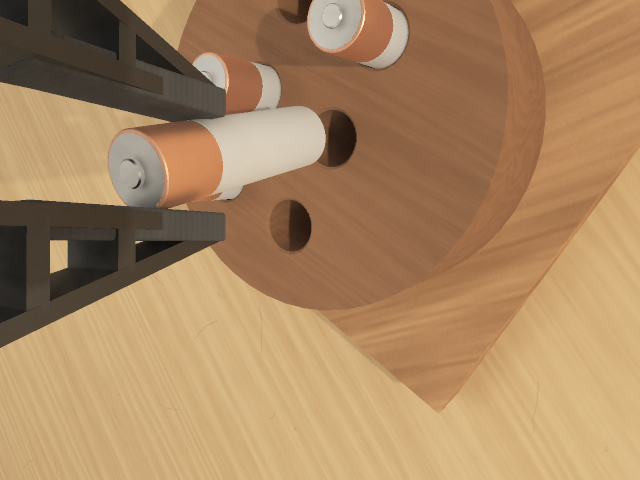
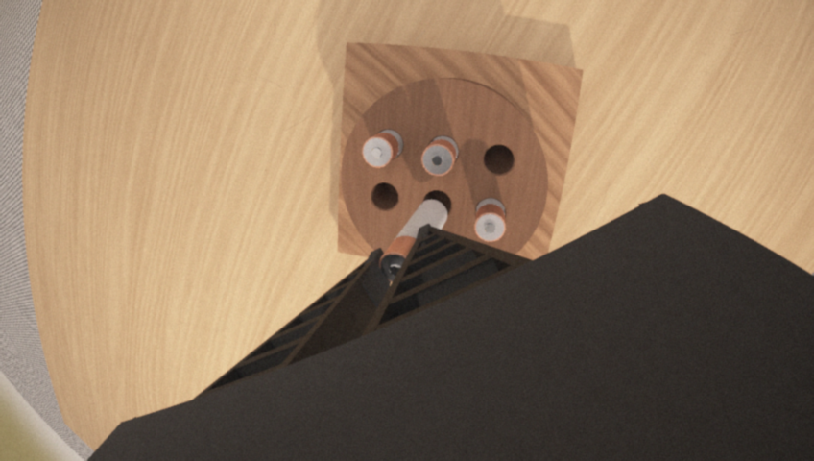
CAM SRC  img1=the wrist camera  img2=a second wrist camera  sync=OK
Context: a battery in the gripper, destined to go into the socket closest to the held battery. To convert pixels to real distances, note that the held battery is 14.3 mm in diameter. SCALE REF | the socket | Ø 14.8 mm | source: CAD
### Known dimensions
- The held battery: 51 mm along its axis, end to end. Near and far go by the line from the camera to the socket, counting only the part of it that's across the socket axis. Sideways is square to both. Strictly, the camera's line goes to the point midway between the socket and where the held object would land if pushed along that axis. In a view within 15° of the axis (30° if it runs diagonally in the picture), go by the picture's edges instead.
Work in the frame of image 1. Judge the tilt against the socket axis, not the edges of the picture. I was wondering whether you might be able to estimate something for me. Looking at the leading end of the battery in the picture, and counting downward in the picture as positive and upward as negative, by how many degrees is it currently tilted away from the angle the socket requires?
-9°
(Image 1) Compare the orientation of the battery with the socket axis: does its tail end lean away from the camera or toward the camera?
toward
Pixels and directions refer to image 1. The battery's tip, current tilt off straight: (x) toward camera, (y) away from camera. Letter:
y
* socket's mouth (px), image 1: (330, 138)
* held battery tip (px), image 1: (300, 136)
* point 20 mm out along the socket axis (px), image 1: (283, 134)
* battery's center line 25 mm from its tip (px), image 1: (233, 150)
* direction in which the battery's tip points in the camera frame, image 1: [0.51, -0.28, 0.81]
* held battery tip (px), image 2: (433, 213)
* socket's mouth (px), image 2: (436, 204)
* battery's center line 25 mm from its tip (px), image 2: (417, 237)
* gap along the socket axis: 13 mm
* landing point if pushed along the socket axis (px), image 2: (436, 204)
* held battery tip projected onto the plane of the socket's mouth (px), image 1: (329, 138)
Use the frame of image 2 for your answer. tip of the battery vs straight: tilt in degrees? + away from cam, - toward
-8°
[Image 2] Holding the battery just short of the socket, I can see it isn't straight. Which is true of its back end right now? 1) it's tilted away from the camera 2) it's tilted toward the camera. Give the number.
1
